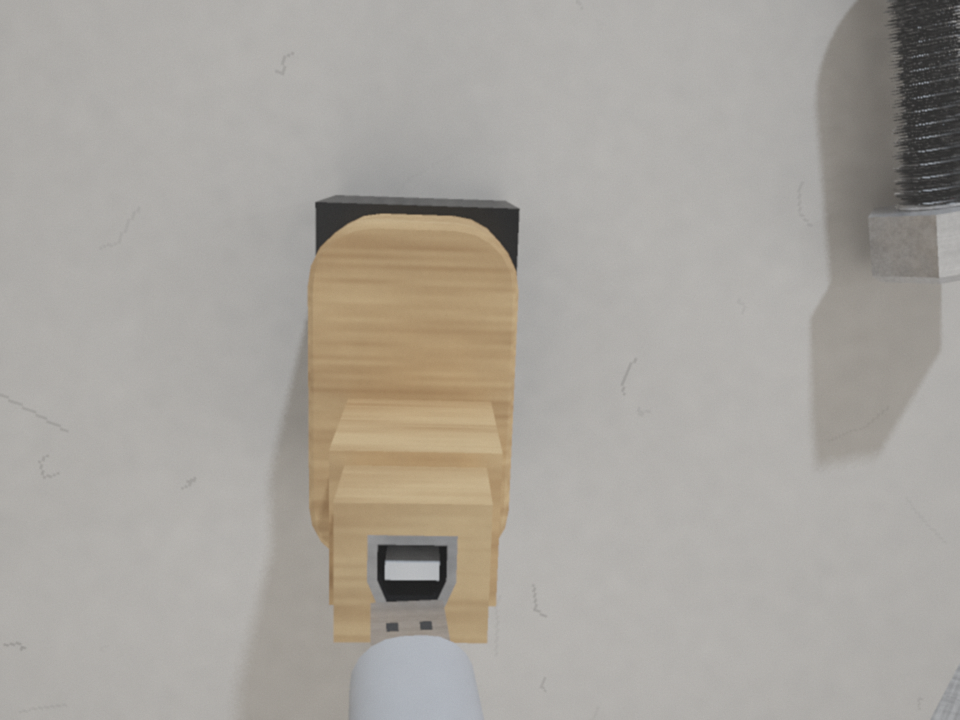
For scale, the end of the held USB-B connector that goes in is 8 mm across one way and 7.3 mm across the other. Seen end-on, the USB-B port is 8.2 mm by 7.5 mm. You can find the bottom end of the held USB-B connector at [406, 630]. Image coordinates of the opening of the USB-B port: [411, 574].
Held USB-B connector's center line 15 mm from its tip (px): [413, 710]
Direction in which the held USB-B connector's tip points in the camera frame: [-0.13, -0.22, 0.97]
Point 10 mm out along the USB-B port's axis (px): [409, 616]
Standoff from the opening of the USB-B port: 0.0068 m
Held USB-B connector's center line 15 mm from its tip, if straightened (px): [401, 710]
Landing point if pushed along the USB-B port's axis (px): [408, 601]
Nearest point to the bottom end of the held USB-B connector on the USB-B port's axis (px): [410, 601]
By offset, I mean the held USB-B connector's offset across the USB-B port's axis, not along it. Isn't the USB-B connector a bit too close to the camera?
No
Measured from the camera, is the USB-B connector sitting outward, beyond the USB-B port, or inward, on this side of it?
Outward
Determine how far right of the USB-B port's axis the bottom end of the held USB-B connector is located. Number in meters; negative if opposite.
-0.0002
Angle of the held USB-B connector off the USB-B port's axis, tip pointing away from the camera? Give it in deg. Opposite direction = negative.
0
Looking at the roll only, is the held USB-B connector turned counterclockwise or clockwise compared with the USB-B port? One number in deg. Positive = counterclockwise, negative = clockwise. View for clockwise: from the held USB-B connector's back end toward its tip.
1
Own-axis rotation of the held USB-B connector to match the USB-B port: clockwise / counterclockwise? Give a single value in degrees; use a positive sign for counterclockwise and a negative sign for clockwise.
-1
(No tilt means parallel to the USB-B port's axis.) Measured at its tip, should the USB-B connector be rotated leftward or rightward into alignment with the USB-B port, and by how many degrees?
Rightward, 5°
